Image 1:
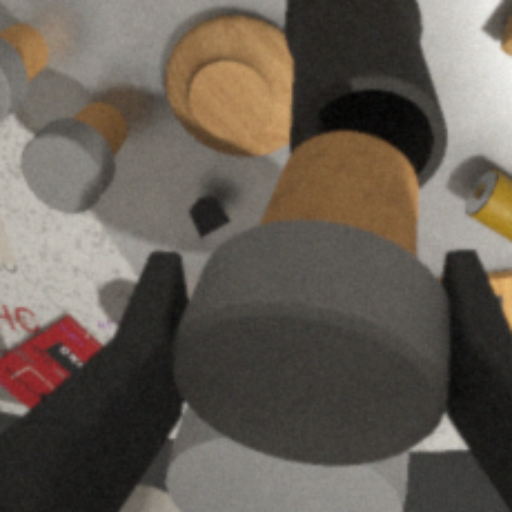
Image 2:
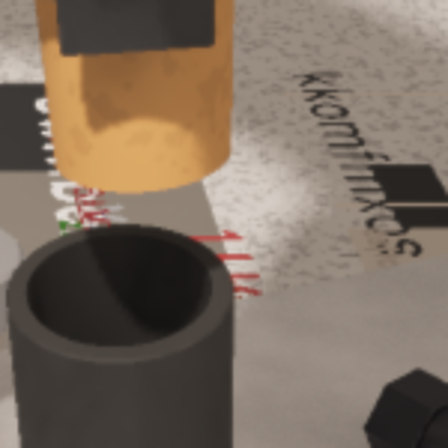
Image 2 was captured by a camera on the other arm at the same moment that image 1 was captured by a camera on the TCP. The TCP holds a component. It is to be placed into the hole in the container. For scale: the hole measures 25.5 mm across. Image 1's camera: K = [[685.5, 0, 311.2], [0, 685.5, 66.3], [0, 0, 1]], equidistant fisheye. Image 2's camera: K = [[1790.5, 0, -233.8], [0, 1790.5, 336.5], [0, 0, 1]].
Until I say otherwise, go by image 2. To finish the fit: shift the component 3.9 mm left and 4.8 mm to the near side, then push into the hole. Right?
Not yet. Tilt the component's rear end 10.0° to the near side, pivoting on its tip. Then make that move, and guide it straight in.
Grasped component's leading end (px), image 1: (349, 188)
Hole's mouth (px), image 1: (369, 145)
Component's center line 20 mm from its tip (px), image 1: (331, 272)
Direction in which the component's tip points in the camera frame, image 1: [0.17, -0.47, 0.87]
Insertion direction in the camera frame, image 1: [0.00, -0.46, 0.89]
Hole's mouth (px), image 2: (118, 288)
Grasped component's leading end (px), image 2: (142, 155)
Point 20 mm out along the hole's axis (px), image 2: (112, 169)
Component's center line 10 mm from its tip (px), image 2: (138, 85)
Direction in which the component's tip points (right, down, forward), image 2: [0.15, 0.87, 0.47]
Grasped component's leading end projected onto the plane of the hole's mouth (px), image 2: (145, 266)
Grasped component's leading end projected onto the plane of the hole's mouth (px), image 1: (344, 129)
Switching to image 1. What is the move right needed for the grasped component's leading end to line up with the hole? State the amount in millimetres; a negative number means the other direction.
4.3
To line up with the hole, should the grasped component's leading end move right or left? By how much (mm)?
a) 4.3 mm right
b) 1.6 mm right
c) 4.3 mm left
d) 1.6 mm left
a
